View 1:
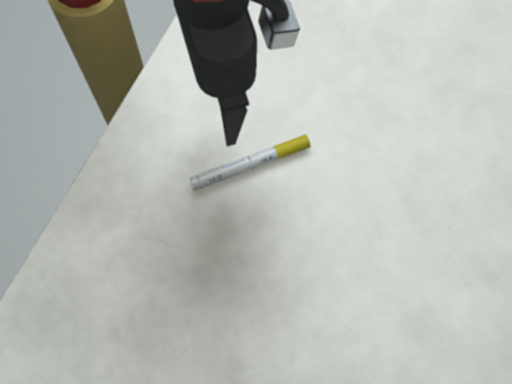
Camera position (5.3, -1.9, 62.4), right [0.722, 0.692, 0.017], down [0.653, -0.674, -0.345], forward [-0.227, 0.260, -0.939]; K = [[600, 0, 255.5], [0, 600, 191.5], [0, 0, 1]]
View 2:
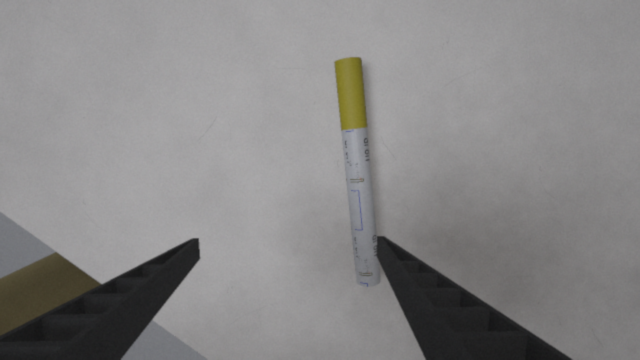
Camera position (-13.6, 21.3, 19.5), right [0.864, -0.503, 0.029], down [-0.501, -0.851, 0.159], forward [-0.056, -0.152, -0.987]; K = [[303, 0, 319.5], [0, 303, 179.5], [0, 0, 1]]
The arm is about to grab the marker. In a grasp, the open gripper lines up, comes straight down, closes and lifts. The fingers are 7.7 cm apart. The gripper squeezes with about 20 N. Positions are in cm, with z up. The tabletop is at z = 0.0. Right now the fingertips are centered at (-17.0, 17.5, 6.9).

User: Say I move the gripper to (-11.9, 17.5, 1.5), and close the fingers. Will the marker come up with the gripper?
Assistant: No.
